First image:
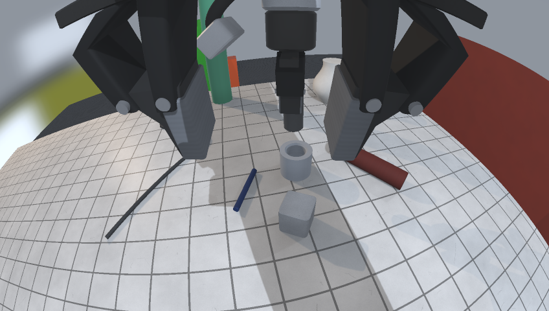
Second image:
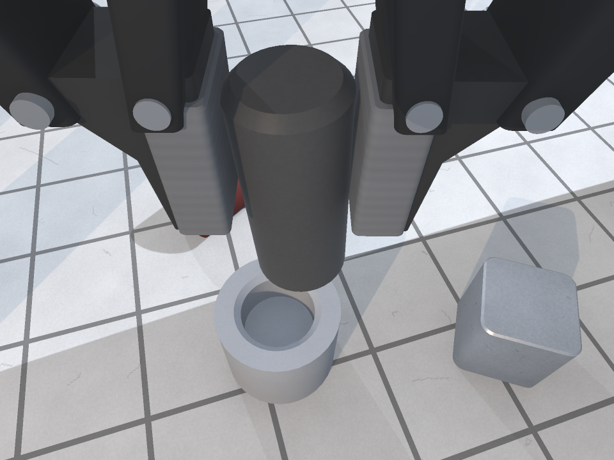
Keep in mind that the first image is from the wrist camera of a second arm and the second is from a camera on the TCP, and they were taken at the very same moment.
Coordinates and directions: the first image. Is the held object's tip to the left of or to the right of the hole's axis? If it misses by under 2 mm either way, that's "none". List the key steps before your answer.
Lower end at (293, 128), hole at (296, 149)
Gap along the axis ≈ 34.8 mm
Pushed straight in, it lands at (293, 153)
Its miss has a component of 2.7 px left
Scale that way ≈ 0.84 px/mm
Offset = 2.7 / 0.84 = 3.2 mm
So: left

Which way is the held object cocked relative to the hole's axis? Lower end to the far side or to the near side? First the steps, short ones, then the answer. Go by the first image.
If it were straight, the held object would be seen about 58° from end-on
It's seen about 61° from end-on
Its tail end leans 61 - 58 = 3° to the far side, so its lower end points to the near side
So: near side

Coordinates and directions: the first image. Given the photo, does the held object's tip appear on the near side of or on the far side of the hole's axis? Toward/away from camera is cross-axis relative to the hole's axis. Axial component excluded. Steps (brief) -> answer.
The first image: lower end at (293, 128), hole at (296, 149)
The second image: lower end at (301, 257), hole at (277, 308)
Let g be the gap along the axis, d the offset away from the first image's camera, and s the offset to the right in the first image
s ≈ -3.2 mm
In the first image it looks 23.2 mm out along the axis: 0.8 g + 0.61 d = 23.2
In the second image it looks 7.0 mm across the axis (right is positive): -0.99 d + 0.1 s = 7.0
Solving: g = 34.6 mm, d = -7.4 mm
So: near side
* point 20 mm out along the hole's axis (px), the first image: (296, 135)
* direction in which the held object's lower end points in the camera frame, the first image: [0.06, 0.81, 0.58]
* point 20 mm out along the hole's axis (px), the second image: (275, 276)
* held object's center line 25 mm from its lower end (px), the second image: (296, 191)
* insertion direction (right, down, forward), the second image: [-0.01, 0.60, 0.80]
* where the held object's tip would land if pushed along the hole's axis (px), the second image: (301, 317)
